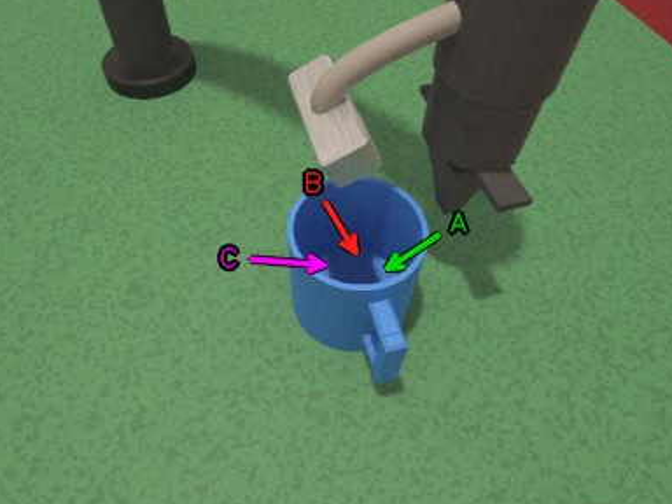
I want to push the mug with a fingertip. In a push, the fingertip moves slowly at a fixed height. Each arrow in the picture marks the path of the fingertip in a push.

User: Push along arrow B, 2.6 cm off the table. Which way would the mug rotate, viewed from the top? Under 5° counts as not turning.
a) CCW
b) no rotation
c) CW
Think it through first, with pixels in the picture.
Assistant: The push goes from (325, 203) to (355, 251).
In the picture, it goes mostly down.
The center of mass is at (355, 277). Projected to the push's height, it's at (354, 283).
The push's line passes right of the center of mass.
Pushing down, right of the center of mass, turns it clockwise.
Answer: c
